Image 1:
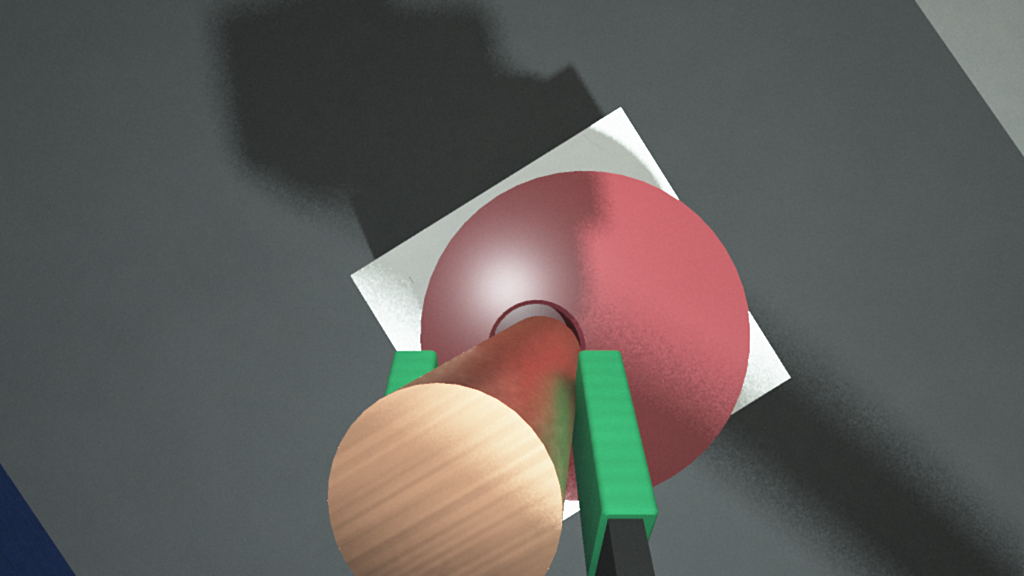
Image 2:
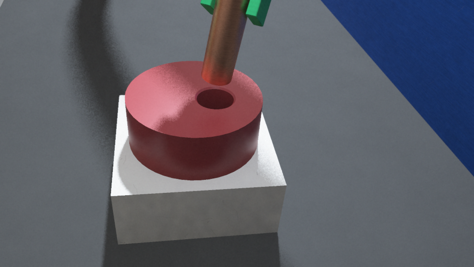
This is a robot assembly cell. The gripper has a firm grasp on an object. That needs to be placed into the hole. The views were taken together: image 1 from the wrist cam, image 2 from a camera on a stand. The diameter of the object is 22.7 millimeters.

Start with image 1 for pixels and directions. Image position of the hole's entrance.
(536, 348)

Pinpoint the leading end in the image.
(540, 356)

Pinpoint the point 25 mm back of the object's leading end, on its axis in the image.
(529, 371)

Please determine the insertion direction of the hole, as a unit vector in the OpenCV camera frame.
[0.00, 0.01, 1.00]

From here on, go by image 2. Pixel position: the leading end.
(216, 76)

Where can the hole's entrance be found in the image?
(215, 97)

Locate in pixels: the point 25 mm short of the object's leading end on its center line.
(223, 46)

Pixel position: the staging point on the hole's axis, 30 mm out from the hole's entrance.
(217, 62)

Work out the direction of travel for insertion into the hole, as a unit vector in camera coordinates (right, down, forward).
[-0.06, 0.78, 0.62]

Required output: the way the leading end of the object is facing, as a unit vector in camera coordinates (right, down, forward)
[-0.21, 0.73, 0.65]

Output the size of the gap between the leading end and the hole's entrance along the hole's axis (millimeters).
18.5

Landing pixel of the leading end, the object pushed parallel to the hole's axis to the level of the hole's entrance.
(215, 97)

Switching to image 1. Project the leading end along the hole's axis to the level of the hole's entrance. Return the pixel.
(536, 348)

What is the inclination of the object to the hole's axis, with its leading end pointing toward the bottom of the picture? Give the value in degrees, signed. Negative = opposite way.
-1

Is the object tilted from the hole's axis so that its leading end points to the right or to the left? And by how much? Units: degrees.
9 degrees right

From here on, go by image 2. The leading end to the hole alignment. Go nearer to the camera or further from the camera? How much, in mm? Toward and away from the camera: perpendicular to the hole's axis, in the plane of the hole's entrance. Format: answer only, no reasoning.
0.0 mm

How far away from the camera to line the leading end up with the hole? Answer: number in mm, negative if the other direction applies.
0.0
